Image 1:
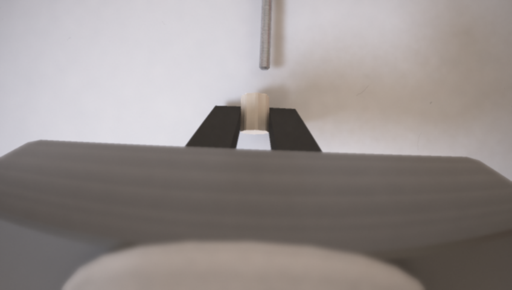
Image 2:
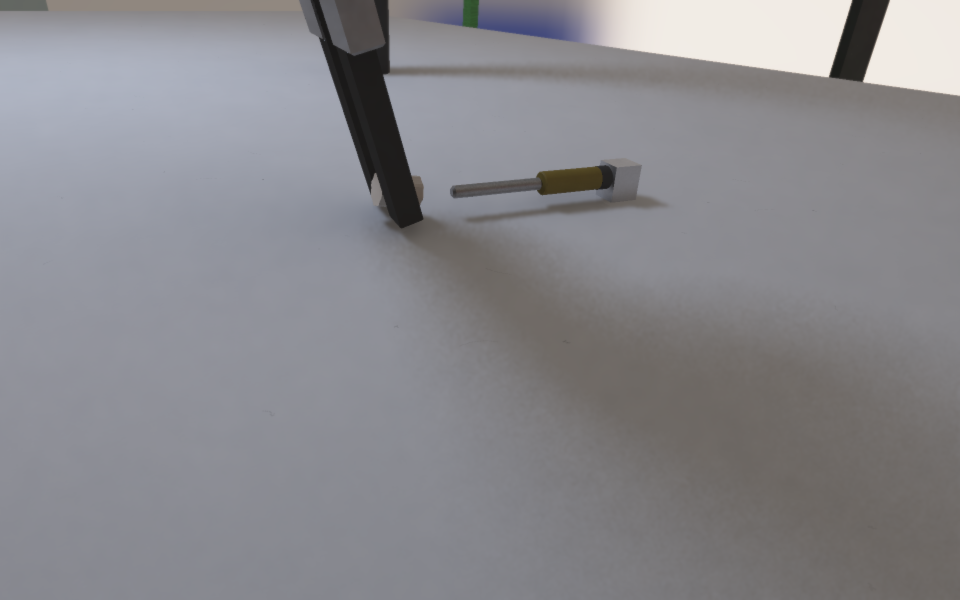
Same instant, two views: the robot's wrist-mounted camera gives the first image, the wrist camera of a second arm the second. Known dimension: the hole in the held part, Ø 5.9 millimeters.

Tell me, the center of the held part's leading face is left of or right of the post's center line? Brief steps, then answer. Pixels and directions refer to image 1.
Leading end at [255, 96], post at [264, 69]
Gap along the axis ≈ 14.0 mm
Pushed straight on, it lands at [256, 69]
Its miss has a component of 8.0 px left
Scale that way ≈ 1.96 px/mm
Offset = 8.0 / 1.96 = 4.1 mm
=> Left
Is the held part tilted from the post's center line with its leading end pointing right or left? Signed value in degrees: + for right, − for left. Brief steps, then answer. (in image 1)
Leading end at [255, 96]
10 mm back along its center line: [254, 115]
If it were straight, that would be at [254, 116]
The difference has a component of 0.5 px right
At about 1.99 px/mm, that's 0.5 / 1.99 = 0.3 mm
Its rear end leans asin(0.3 / 10) = 2° that way, so its leading end points left
=> -2
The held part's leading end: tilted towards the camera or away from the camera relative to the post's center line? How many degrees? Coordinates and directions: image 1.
Away, 9°
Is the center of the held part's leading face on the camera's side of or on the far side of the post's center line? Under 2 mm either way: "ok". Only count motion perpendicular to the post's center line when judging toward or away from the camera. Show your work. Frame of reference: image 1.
Image 1: leading end at [255, 96], post at [264, 69]
Image 2: leading end at [417, 192], post at [451, 192]
Let g be the gap along the axis, d the offset away from image 1's camera, and s the offset to the right in image 1
s ≈ -4.1 mm
In image 1 it looks 13.7 mm out along the axis: 0.98 g + 0.22 d = 13.7
In image 2 it looks -1.4 mm across the axis (down is positive): 0.94 d + 0.33 s = -1.4
Solving: g = 14.0 mm, d = 0.0 mm
=> ok
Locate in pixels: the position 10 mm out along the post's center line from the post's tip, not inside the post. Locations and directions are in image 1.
[263, 88]
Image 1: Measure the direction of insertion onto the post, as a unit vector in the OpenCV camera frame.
[0.04, -1.00, -0.06]
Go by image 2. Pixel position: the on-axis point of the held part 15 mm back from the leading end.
[384, 190]
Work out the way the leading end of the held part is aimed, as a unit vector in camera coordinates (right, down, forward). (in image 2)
[0.88, -0.02, 0.48]
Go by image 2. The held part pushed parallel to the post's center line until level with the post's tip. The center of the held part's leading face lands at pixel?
[447, 189]
